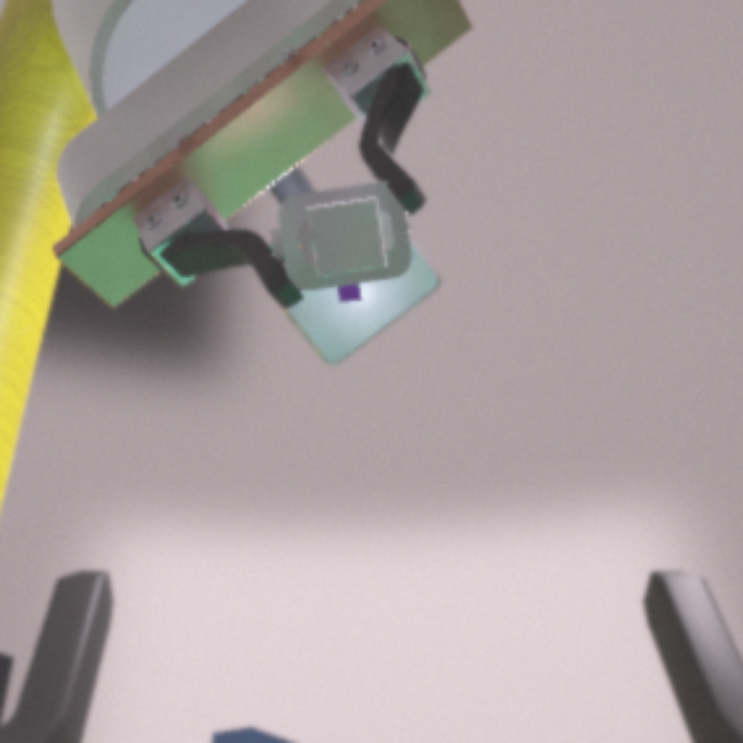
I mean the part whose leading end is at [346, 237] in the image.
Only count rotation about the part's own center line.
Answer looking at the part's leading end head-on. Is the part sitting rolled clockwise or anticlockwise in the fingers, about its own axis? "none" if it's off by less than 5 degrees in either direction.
Clockwise

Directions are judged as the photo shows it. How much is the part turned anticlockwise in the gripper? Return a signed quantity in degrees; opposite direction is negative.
-29.1
